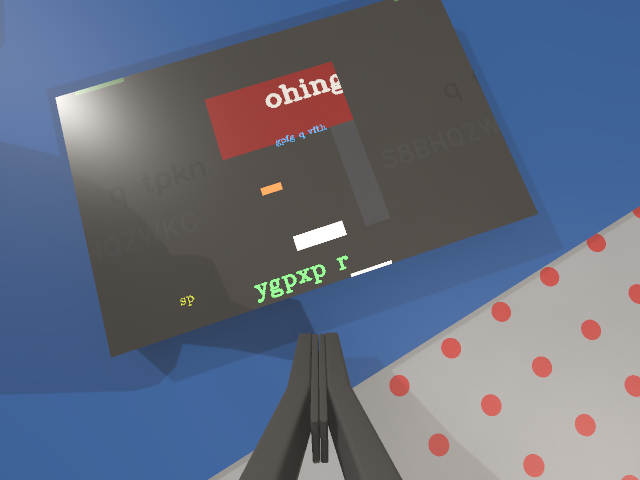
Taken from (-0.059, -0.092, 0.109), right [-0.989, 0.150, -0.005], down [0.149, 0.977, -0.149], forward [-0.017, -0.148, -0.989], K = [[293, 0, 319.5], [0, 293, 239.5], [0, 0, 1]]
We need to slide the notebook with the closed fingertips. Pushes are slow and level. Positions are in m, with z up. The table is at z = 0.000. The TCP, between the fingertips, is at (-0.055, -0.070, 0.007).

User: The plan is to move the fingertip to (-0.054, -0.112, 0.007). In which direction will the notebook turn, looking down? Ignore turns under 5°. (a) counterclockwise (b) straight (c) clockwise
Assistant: b

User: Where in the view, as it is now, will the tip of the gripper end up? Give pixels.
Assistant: (298, 230)

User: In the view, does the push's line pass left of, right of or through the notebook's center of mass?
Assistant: Through it
